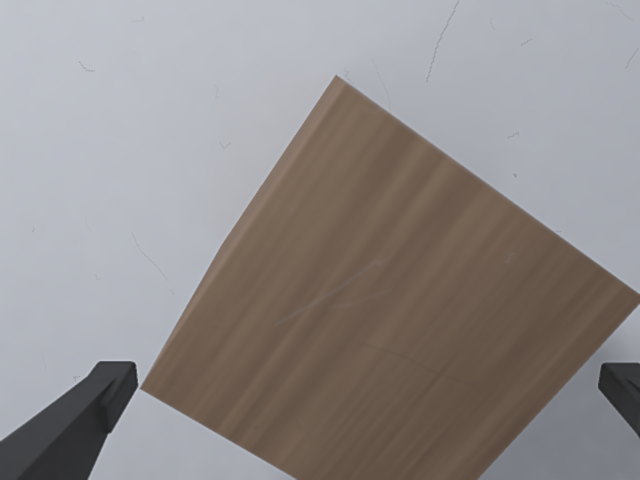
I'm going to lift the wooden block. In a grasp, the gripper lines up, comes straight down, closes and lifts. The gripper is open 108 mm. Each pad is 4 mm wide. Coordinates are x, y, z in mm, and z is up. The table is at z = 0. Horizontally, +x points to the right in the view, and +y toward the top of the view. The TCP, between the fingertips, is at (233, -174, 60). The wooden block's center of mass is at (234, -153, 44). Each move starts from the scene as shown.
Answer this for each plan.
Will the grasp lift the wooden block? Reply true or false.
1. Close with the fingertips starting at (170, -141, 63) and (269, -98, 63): false
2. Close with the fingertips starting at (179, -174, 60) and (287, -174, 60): false
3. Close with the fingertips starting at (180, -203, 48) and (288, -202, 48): false
